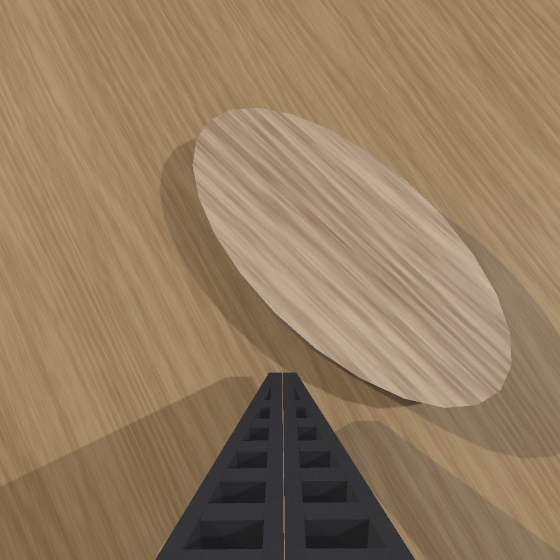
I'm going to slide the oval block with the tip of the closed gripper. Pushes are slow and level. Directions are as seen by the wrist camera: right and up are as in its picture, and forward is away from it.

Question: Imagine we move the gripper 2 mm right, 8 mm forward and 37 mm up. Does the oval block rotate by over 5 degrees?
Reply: Yes

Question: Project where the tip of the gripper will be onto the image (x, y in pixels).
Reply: (287, 273)

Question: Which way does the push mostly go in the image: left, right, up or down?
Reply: up

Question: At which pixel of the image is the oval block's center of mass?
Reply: (338, 251)

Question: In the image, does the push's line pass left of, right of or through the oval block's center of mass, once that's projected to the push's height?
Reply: Left of it
